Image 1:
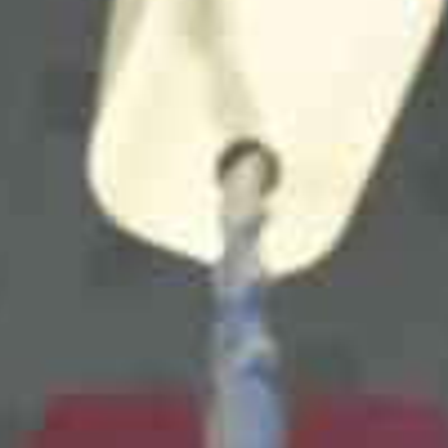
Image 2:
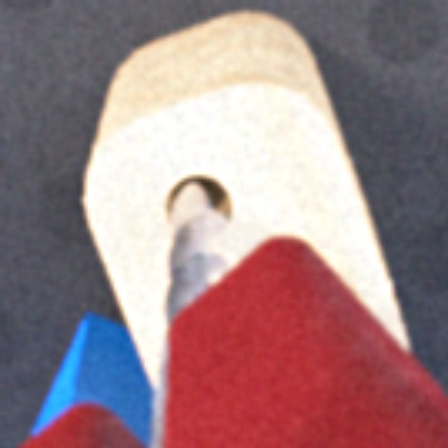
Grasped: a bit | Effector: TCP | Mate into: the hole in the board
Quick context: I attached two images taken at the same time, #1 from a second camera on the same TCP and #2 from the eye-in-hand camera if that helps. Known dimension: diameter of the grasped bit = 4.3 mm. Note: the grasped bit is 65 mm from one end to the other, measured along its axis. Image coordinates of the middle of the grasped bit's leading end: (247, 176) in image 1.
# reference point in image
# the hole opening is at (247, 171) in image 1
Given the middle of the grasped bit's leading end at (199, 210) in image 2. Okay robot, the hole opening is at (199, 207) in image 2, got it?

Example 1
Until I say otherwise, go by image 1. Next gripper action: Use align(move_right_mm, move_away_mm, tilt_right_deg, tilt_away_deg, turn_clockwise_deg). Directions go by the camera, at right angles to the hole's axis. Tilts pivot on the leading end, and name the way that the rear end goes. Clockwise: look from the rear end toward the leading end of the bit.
align(0.0, 0.0, 0, 0, 0)
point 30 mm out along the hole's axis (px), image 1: (245, 356)
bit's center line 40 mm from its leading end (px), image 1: (244, 440)
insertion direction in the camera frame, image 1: [0.03, -0.45, 0.89]
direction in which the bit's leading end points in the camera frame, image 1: [0.03, -0.45, 0.89]
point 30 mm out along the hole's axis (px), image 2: (195, 322)
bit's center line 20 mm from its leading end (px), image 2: (197, 282)
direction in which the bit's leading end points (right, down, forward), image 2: [-0.02, -0.24, 0.97]
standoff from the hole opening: 1 mm
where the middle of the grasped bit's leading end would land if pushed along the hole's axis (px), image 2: (199, 207)
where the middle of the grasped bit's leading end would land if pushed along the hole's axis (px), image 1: (247, 170)
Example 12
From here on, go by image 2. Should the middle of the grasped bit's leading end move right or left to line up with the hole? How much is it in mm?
0 mm
